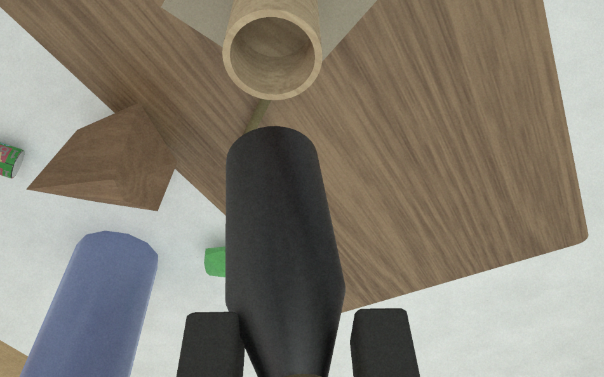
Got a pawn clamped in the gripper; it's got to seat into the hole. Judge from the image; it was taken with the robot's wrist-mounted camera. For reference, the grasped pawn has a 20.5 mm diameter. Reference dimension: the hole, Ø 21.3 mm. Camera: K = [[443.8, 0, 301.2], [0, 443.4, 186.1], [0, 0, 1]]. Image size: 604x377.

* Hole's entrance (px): (272, 58)
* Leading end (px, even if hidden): (272, 161)
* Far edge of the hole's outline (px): (270, 94)
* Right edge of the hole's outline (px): (314, 61)
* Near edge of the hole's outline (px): (274, 17)
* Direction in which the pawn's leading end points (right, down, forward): [-0.12, -0.71, 0.70]
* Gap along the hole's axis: 26.5 mm
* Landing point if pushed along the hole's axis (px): (275, 94)
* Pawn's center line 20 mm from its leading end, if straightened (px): (268, 230)
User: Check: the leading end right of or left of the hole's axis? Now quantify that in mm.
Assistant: 1.4 mm right
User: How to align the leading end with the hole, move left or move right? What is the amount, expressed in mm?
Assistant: 1.4 mm left
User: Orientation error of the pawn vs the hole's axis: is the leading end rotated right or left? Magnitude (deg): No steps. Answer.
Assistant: 6° left
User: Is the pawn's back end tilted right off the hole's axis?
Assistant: Yes
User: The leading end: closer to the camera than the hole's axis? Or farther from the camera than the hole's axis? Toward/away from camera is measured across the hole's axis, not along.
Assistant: Farther
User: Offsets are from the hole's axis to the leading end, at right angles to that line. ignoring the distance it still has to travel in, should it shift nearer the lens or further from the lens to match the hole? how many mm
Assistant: nearer the lens, 10.6 mm
